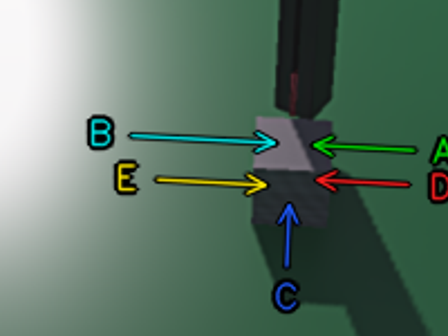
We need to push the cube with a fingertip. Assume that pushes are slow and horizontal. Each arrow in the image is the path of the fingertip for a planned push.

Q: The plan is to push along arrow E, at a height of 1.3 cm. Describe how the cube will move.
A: It slides, and turns counterclockwise by about 30° (seen from above).
